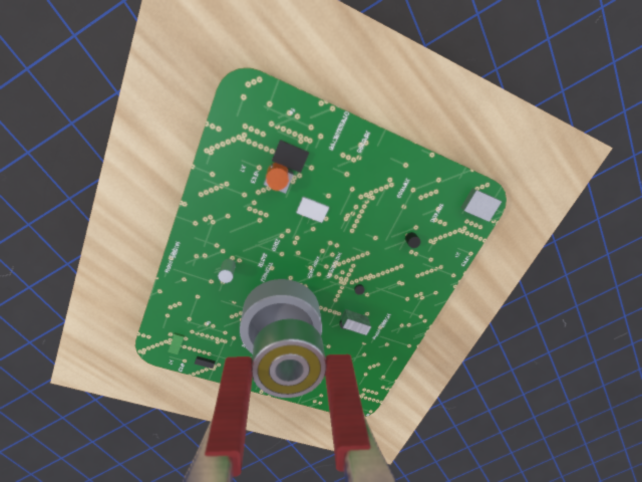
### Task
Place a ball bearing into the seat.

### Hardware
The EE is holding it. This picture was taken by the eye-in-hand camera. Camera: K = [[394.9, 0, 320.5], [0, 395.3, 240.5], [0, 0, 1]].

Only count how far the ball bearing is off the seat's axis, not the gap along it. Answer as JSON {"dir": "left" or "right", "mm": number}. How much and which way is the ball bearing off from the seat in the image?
{"dir": "right", "mm": 2.3}
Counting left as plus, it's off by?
-2.3 mm
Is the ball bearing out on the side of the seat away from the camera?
No
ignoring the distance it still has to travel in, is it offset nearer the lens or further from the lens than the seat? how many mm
nearer the lens, 1.8 mm
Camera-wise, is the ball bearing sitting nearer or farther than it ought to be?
nearer
